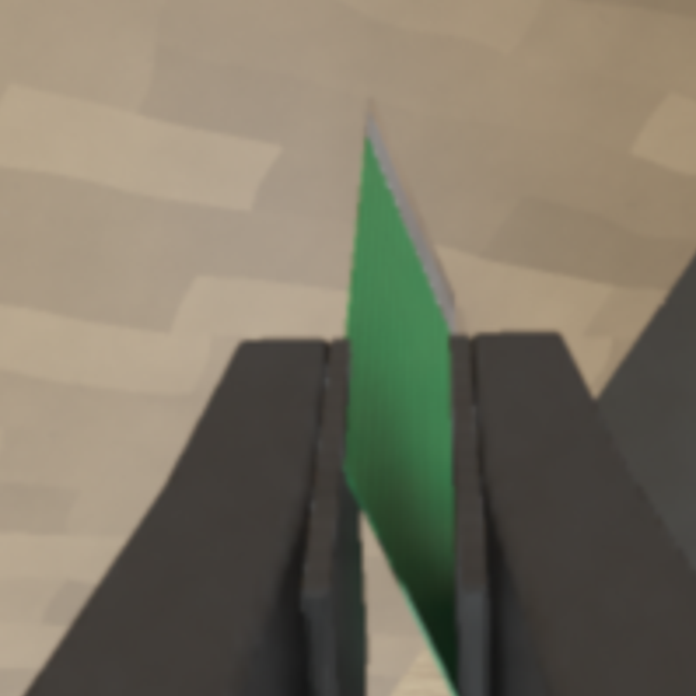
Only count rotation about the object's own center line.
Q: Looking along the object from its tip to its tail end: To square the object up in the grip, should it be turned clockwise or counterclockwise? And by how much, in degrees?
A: 20° counterclockwise

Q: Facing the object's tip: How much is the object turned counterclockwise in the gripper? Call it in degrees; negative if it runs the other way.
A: -20

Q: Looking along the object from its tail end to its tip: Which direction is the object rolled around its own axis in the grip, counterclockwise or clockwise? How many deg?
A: 20° counterclockwise
